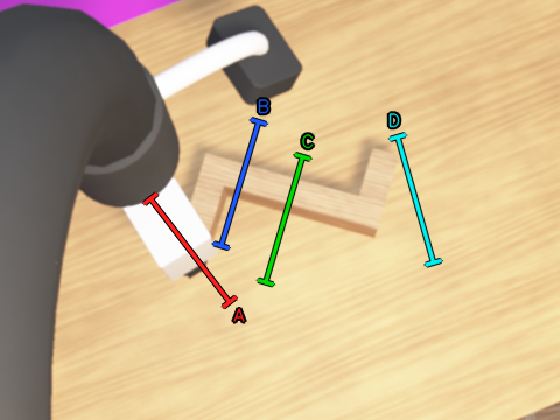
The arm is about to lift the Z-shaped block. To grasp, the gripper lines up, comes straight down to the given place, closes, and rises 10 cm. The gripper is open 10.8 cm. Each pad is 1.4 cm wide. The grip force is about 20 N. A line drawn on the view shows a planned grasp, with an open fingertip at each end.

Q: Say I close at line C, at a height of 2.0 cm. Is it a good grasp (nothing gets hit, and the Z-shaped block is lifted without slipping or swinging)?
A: Yes.
